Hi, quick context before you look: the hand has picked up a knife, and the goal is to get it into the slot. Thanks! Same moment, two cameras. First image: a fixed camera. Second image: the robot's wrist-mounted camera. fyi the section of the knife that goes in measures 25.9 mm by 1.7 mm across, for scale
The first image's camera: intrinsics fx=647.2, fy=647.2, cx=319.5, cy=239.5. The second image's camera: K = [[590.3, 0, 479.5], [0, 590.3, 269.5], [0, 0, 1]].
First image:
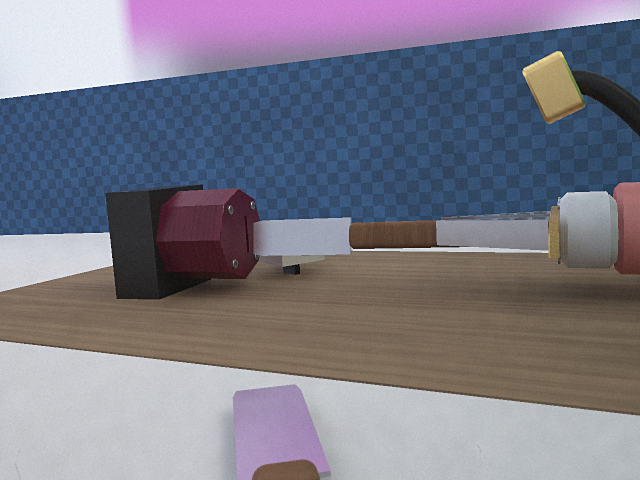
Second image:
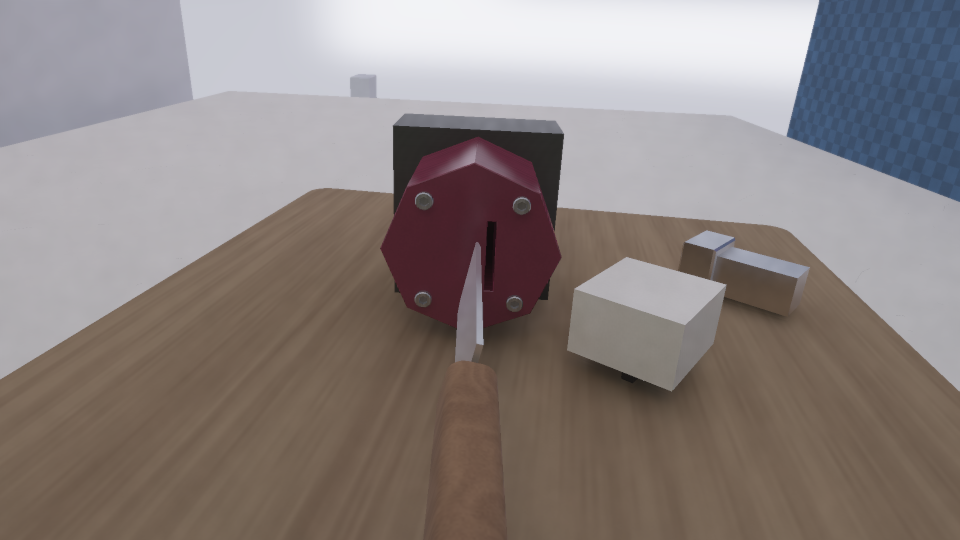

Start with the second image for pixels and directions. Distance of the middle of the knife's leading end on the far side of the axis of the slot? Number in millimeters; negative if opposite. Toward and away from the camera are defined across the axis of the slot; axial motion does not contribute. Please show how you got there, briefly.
The second image: tip at [469, 271], slot at [490, 257]
The first image: tip at [253, 238], slot at [247, 234]
Let g be the gap along the axis, d the offset away from the second image's camera, and s the offset to the right in the second image
s ≈ -7.4 mm
In the second image it looks 5.1 mm out along the axis: 0.36 g + 0.93 d + 0.04 s = 5.1
In the first image it looks 4.9 mm out along the axis: 0.89 g + 0.05 d + 0.46 s = 4.9
Solving: g = 9.2 mm, d = 2.2 mm
=> 2.2

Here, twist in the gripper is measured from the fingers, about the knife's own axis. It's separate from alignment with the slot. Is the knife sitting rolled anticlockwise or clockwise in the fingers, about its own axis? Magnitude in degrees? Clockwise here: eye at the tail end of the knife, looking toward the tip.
clockwise, 12 degrees

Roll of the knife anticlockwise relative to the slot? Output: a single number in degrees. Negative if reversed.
-12

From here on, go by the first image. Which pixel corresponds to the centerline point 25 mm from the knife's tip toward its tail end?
[285, 237]

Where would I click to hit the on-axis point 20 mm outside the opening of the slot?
[271, 233]

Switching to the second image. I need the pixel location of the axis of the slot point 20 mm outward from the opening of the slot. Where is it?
[489, 278]

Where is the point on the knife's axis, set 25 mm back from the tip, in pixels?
[468, 301]

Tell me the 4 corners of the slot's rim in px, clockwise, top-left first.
[487, 221], [496, 222], [492, 291], [483, 290]

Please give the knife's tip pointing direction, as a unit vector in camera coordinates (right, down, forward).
[-0.01, -0.38, 0.92]

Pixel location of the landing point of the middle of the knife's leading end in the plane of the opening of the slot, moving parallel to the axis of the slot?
[470, 261]

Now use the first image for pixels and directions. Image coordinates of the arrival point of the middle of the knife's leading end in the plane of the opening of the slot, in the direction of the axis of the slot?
[242, 238]
